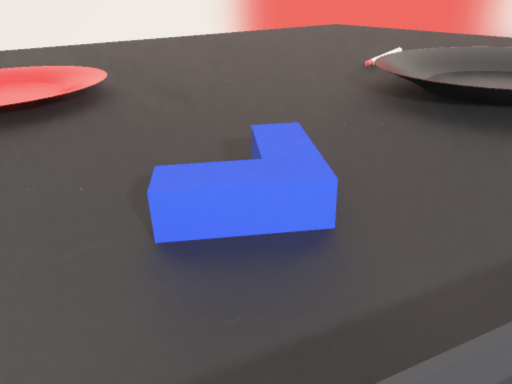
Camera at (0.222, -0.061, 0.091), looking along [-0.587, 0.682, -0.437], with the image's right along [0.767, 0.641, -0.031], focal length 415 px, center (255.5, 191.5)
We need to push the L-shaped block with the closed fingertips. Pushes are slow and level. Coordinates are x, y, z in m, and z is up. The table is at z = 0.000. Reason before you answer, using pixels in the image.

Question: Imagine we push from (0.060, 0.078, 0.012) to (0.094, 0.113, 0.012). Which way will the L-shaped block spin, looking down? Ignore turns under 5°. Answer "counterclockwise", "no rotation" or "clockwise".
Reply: Center of mass: (261, 179)
Path: (195, 155) to (286, 149)
Looking along the push, its line passes 0.036 m left of the center of mass.
Pushing on the left turns it clockwise.
Answer: clockwise
